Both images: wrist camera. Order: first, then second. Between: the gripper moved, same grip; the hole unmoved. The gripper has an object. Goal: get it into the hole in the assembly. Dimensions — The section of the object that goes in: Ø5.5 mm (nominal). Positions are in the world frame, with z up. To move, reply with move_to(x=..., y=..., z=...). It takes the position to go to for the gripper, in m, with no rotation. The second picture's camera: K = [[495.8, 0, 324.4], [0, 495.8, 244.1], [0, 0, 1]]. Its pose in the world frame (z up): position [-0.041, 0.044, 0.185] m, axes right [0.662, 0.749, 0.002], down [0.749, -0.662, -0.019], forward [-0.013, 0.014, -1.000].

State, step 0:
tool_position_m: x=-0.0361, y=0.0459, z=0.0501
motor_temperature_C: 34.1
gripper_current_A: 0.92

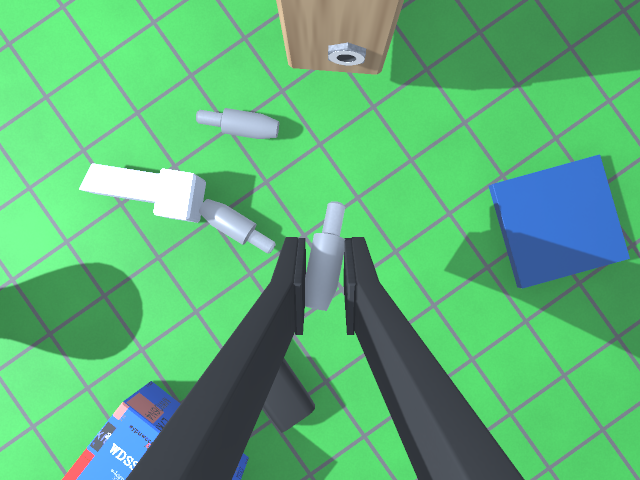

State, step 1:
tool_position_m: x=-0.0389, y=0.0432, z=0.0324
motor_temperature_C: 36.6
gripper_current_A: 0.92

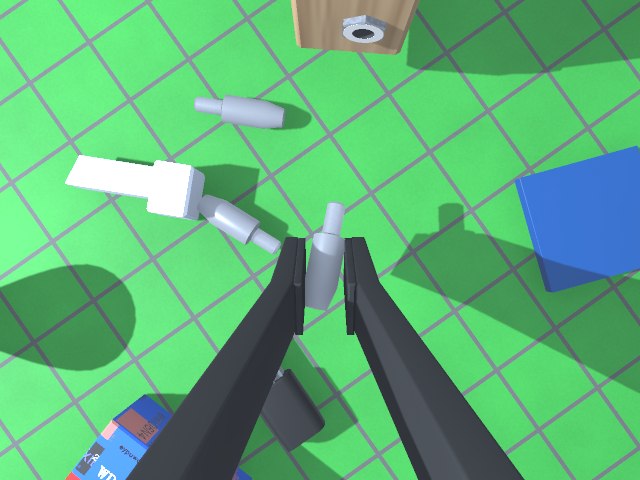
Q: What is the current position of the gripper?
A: x=-0.0389, y=0.0432, z=0.0324
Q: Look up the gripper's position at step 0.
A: x=-0.0361, y=0.0459, z=0.0501
